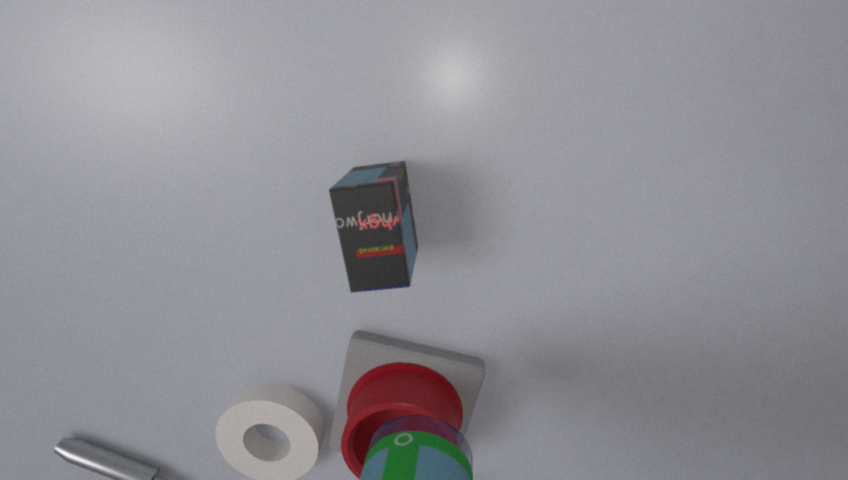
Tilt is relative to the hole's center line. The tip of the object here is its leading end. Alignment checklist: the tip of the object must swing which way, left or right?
left

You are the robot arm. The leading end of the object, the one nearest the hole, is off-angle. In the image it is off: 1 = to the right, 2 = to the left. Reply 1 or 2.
1

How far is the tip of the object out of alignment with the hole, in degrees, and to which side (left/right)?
2.6 degrees, right

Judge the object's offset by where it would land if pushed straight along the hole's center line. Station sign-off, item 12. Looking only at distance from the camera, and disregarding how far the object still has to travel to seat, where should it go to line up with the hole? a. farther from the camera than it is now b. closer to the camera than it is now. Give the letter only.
a

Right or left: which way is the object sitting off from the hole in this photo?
right

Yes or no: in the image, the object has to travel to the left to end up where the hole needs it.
Yes
